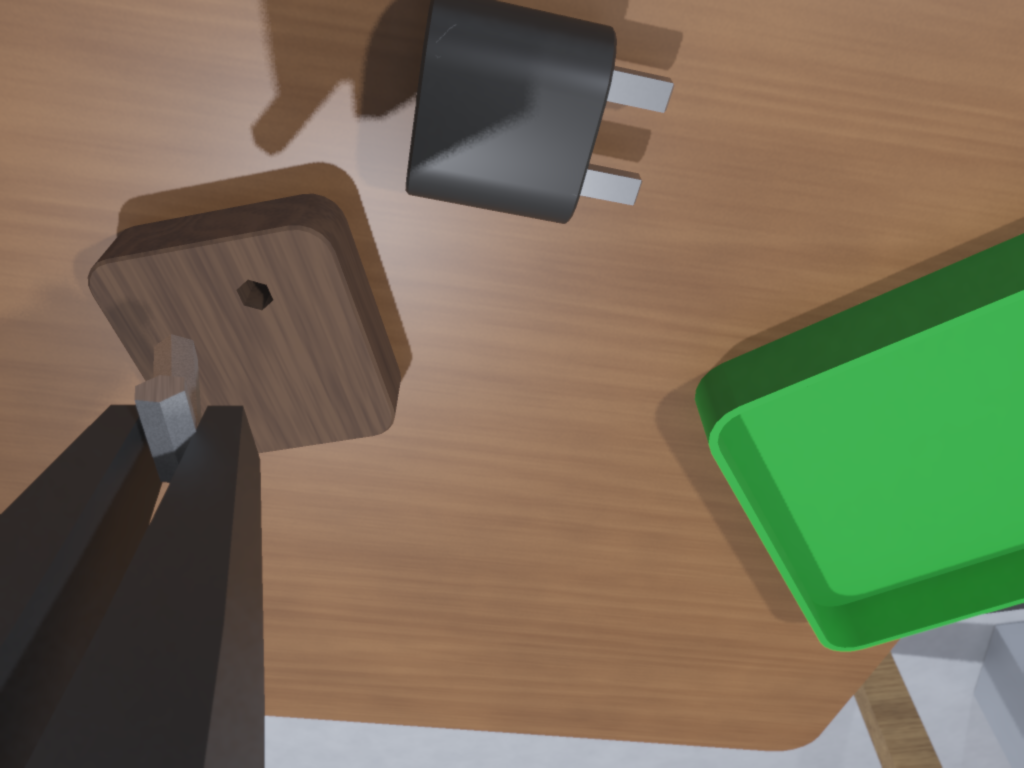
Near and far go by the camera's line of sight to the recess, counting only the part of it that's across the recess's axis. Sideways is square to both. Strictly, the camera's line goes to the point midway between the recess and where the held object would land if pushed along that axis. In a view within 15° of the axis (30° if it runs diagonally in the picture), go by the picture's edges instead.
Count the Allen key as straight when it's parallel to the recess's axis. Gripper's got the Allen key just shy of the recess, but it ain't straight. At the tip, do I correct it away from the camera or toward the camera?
Toward
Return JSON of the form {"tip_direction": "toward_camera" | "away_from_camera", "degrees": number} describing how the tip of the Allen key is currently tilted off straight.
{"tip_direction": "away_from_camera", "degrees": 16}
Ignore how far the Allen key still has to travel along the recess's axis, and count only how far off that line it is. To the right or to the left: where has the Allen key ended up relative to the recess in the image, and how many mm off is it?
To the left, 9 mm
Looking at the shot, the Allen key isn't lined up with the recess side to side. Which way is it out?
Left
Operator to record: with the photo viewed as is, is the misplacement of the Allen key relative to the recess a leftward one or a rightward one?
Leftward
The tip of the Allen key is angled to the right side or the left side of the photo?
It is angled to the left side.
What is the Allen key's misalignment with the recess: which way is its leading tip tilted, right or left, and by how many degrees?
Left, 13 degrees
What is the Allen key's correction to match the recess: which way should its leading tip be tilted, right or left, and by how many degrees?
Right, 13 degrees
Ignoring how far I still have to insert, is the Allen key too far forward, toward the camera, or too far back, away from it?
It's too far forward.
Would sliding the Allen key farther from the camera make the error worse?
No
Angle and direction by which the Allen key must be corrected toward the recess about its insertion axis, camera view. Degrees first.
12° counterclockwise
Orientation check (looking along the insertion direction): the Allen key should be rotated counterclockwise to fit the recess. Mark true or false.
True
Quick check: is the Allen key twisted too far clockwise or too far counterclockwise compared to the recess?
clockwise
